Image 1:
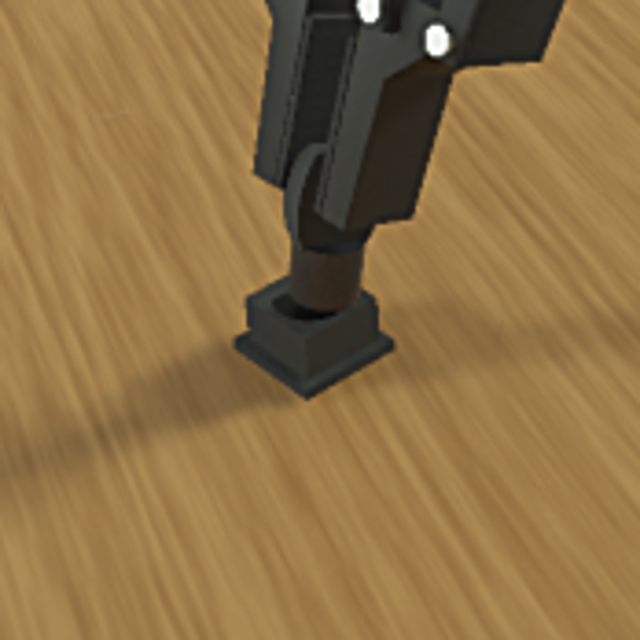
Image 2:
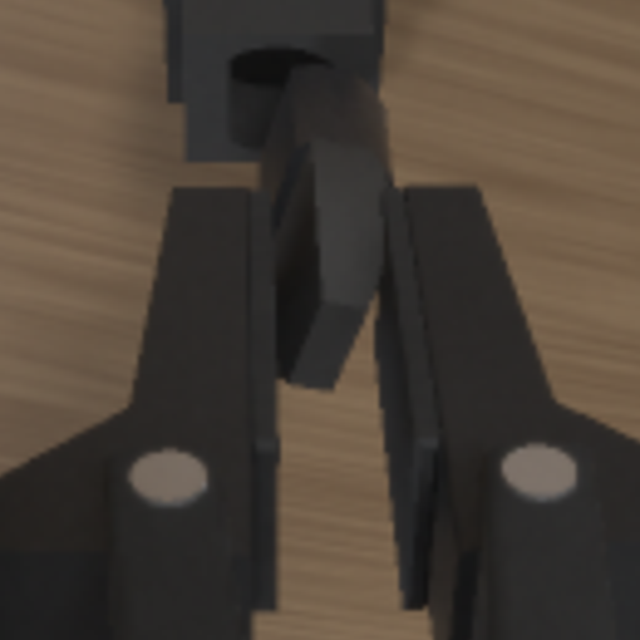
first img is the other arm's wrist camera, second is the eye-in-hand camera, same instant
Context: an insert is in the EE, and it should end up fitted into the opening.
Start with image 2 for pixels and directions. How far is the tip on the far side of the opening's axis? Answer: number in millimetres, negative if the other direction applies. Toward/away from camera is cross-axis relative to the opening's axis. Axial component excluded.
-0.1
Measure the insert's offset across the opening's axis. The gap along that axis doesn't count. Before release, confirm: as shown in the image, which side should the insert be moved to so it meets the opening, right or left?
Left
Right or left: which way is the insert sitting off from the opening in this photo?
right
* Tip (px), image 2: [314, 120]
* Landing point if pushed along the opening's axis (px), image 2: [313, 99]
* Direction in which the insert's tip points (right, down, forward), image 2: [-0.03, -0.53, 0.85]
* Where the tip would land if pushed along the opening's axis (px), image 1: [324, 305]
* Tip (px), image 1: [323, 293]
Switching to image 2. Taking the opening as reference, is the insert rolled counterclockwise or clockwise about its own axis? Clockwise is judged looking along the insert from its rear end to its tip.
Clockwise
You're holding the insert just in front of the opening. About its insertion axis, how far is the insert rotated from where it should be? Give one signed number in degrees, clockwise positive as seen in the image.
+15.5°
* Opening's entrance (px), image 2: [276, 101]
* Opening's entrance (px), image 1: [311, 297]
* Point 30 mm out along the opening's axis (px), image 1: [301, 153]
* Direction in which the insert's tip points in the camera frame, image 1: [-0.14, 0.87, 0.48]
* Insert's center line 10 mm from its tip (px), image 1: [328, 243]
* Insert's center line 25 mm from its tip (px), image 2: [325, 315]
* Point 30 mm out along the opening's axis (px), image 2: [281, 377]
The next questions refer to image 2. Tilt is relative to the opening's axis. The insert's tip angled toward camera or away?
away
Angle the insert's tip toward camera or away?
toward
